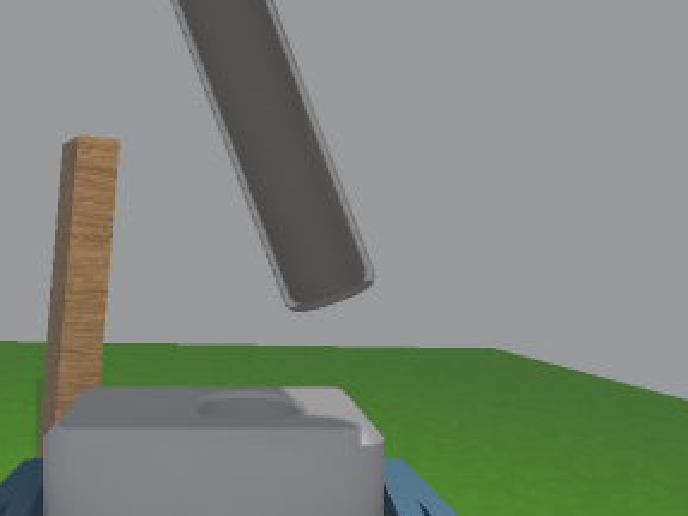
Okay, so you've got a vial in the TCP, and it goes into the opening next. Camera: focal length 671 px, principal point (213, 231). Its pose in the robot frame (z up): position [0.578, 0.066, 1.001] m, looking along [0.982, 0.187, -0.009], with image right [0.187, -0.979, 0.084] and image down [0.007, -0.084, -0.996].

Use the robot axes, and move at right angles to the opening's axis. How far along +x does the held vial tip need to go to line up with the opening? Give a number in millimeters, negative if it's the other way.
+9
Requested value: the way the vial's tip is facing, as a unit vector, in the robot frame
[0.09, -0.42, -0.90]
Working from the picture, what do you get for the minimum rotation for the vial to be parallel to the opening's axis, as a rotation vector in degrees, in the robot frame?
[20, 5, 0]
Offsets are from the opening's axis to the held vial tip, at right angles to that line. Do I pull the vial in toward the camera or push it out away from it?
Push it out away from the camera, 10 mm.
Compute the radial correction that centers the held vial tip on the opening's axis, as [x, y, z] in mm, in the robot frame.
[9.3, 12.2, -1.0]
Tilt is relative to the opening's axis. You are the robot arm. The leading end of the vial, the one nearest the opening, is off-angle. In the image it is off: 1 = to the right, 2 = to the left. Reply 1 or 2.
1
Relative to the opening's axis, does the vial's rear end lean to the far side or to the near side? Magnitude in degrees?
Near side, 3.8 degrees
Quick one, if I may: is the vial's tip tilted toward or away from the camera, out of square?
Away
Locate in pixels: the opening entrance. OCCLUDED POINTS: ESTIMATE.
(248, 404)
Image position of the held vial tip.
(332, 296)
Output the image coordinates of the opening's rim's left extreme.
(196, 403)
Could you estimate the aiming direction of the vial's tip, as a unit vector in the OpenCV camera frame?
[0.35, 0.94, 0.02]
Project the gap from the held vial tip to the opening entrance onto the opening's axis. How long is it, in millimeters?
17 mm
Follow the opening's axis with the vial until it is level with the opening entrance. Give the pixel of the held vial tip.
(332, 427)
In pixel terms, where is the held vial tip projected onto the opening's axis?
(248, 289)
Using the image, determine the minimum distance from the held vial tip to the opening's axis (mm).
15 mm
